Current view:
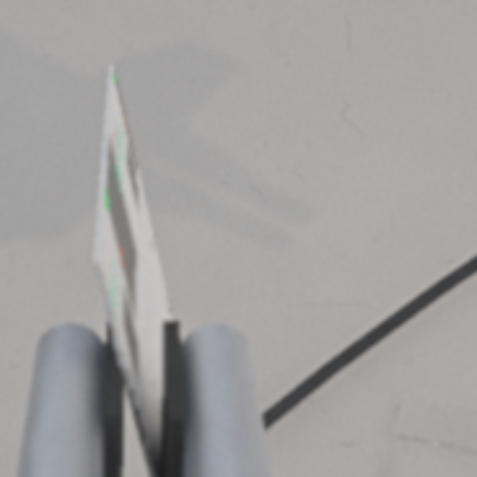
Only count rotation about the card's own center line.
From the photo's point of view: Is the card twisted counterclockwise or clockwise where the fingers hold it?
Counterclockwise
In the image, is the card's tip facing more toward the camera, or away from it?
Away
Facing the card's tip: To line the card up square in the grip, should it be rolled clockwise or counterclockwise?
Counterclockwise
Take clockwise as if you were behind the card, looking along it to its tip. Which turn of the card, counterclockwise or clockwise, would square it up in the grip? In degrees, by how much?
13 degrees clockwise
